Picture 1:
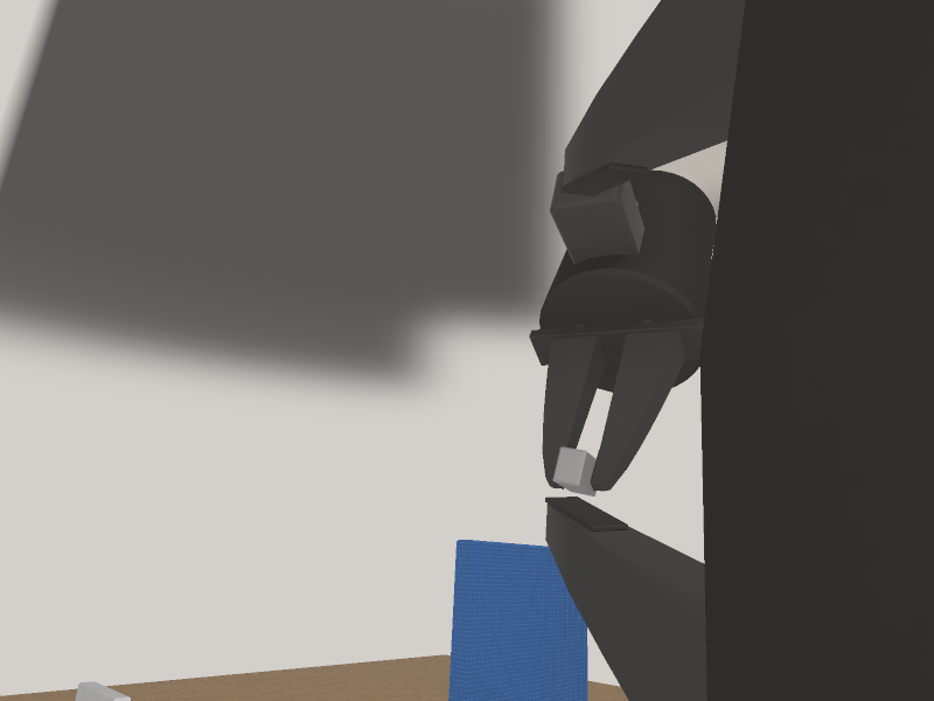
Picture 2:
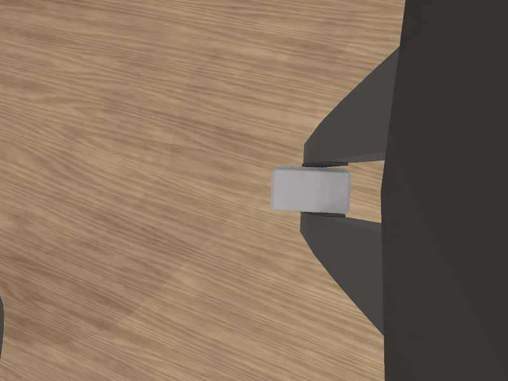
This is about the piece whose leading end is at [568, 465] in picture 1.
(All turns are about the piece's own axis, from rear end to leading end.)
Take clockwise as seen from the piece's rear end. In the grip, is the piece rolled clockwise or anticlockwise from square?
Anticlockwise
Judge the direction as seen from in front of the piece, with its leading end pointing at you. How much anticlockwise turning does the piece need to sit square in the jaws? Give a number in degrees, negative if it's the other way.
+8
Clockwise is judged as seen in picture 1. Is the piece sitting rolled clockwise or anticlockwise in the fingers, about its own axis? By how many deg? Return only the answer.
Clockwise, 8 degrees
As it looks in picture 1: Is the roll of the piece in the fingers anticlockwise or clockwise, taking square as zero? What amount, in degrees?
Clockwise, 8 degrees
